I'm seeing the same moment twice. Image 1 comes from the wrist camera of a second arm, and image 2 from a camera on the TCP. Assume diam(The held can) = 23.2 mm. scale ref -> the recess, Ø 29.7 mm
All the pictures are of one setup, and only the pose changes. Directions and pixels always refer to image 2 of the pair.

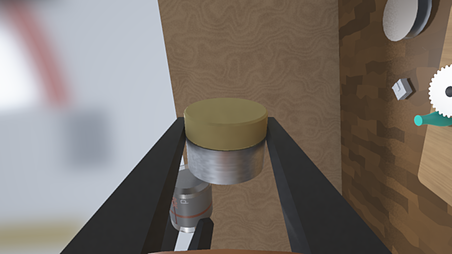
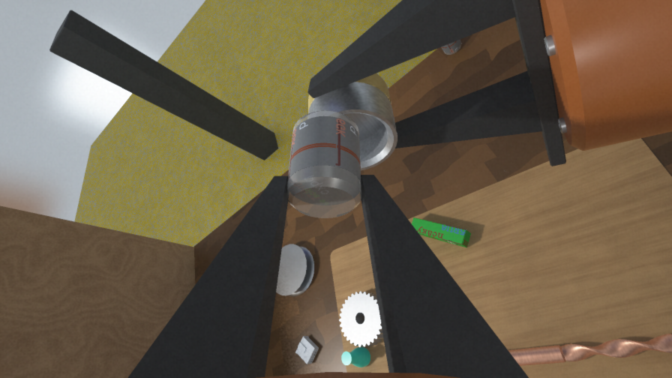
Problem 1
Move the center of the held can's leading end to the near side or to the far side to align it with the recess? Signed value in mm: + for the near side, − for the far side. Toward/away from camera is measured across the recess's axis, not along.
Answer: -17
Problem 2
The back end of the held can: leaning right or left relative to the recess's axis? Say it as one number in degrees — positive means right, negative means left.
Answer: -2
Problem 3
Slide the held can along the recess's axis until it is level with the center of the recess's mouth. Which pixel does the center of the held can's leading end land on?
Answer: (325, 114)
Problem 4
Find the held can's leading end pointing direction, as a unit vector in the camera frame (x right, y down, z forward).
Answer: [0.01, -0.84, 0.54]

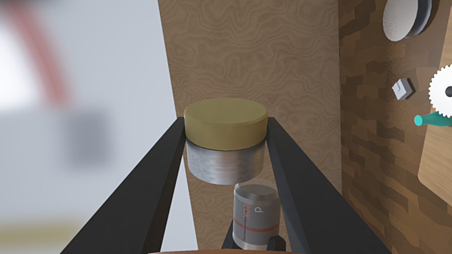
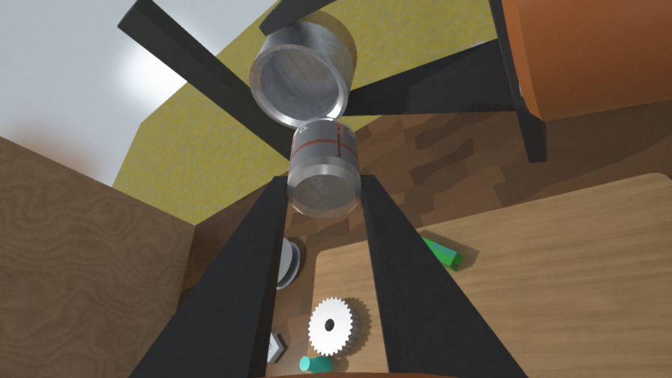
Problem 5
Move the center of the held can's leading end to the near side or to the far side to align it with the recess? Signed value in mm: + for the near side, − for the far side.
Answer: 7
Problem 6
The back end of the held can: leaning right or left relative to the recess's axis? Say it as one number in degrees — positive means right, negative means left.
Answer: 8
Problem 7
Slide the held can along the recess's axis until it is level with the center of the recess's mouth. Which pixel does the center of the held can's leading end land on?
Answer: (330, 120)
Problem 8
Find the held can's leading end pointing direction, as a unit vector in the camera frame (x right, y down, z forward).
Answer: [-0.02, -0.69, 0.73]

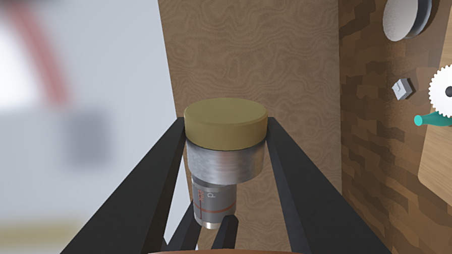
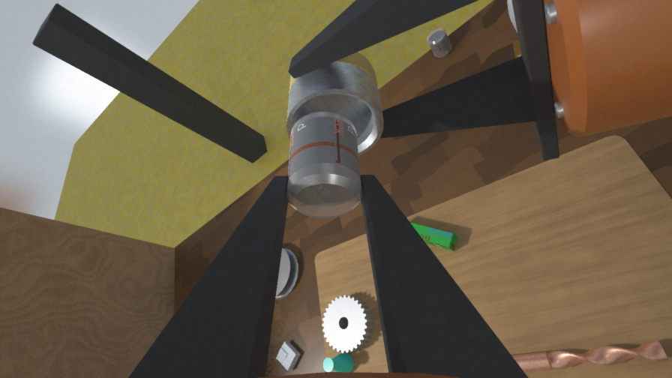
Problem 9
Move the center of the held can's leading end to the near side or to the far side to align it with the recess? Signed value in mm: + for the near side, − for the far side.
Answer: -4
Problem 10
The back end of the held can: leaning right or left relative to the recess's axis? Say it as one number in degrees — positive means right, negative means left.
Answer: 0
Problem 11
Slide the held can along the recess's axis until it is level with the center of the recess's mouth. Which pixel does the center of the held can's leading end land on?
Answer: (323, 120)
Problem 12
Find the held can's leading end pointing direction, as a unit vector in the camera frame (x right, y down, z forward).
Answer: [-0.03, -0.81, 0.59]

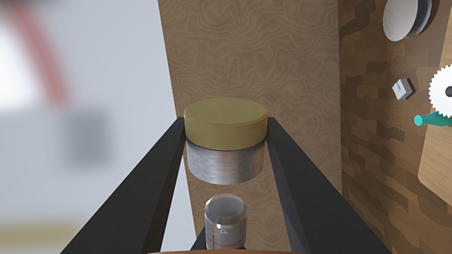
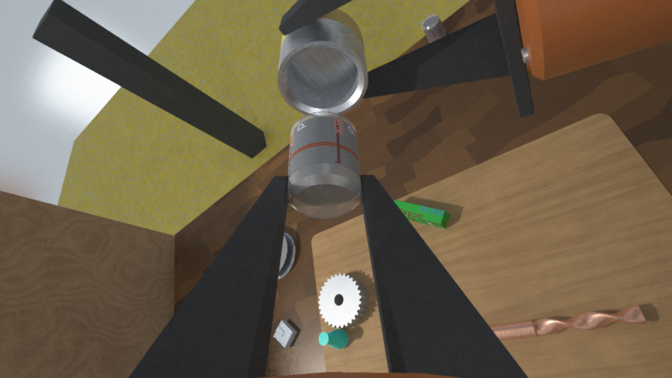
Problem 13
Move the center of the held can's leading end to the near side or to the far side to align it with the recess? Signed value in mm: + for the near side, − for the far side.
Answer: 0
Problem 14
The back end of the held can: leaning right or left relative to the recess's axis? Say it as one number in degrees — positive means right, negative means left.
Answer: 0
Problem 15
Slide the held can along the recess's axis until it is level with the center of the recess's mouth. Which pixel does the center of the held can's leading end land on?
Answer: (323, 83)
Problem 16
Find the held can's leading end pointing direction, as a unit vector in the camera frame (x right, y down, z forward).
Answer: [-0.03, -0.81, 0.58]
